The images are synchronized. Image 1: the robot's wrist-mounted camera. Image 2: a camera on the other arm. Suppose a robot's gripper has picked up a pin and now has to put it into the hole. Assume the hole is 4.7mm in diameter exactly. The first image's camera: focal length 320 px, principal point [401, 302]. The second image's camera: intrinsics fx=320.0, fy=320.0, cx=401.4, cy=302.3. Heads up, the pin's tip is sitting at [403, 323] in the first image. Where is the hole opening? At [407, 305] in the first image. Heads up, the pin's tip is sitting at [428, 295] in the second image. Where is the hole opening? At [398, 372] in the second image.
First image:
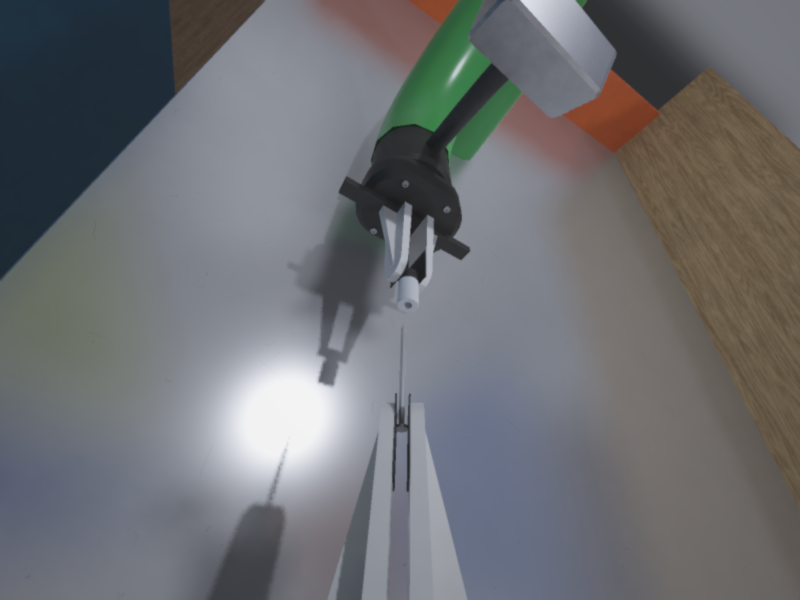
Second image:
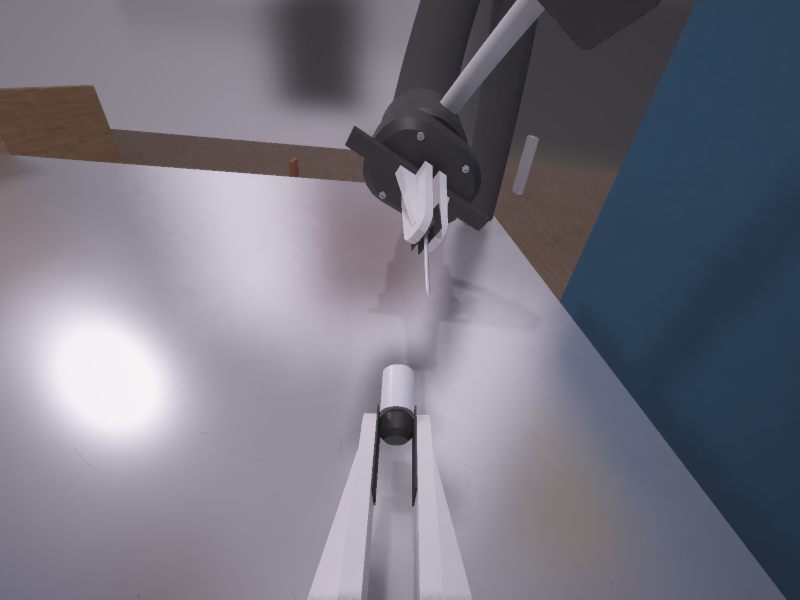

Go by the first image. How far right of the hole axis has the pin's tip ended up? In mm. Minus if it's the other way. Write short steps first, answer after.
Leading end at [403, 323], hole at [407, 305]
Gap along the axis ≈ 27.9 mm
Pushed straight in, it lands at [404, 280]
Its miss has a component of 3.7 px left
Scale that way ≈ 1.94 px/mm
Offset = 3.7 / 1.94 = 1.9 mm
Answer: -1.9
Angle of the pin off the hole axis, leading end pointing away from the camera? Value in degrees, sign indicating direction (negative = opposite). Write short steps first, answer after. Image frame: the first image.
If it were straight, the pin would be seen about 51° from end-on
It's seen about 49° from end-on
Its rear end leans 51 - 49 = 2° towards the camera, so its leading end points away from the camera
Answer: 2
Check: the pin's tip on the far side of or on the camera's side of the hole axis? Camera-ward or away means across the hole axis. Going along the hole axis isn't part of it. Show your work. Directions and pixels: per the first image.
The first image: leading end at [403, 323], hole at [407, 305]
The second image: leading end at [428, 295], hole at [398, 372]
Let g be the gap along the axis, d the offset away from the first image's camera, and s the offset to the right in the first image
s ≈ -1.9 mm
In the first image it looks 7.9 mm out along the axis: 0.74 g + 0.68 d + 0.01 s = 7.9
In the second image it looks 31.4 mm out along the axis: 0.84 g - 0.46 d + 0.28 s = 31.4
Solving: g = 27.8 mm, d = -18.6 mm
Answer: Camera's side
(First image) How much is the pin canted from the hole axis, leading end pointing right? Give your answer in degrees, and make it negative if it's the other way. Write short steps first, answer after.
Leading end at [403, 323]
30 mm back along its center line: [402, 385]
If it were straight, that would be at [401, 386]
The difference has a component of 0.6 px right
At about 2.71 px/mm, that's 0.6 / 2.71 = 0.2 mm
Its rear end leans asin(0.2 / 30) = 0° that way
Answer: 0
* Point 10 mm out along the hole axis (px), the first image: [407, 319]
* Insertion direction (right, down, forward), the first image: [0.03, -0.73, 0.68]
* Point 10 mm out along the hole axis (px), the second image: [398, 351]
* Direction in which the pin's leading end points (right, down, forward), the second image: [-0.03, 0.72, -0.69]
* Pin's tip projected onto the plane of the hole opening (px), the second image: [431, 350]
